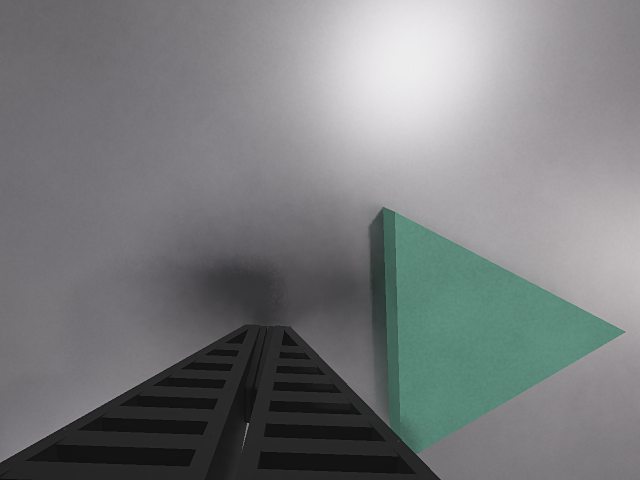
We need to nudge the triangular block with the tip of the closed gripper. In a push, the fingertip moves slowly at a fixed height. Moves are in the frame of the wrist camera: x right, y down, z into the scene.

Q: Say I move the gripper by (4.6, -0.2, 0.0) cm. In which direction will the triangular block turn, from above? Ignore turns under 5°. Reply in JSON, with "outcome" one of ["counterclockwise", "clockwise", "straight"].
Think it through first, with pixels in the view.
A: The push goes from (267, 340) to (443, 331).
In the view, it goes mostly right.
The center of mass is at (462, 328).
The push's line passes through the center of mass.
Pushing right, through the center of mass, slides it with almost no turn.
Answer: {"outcome": "straight"}
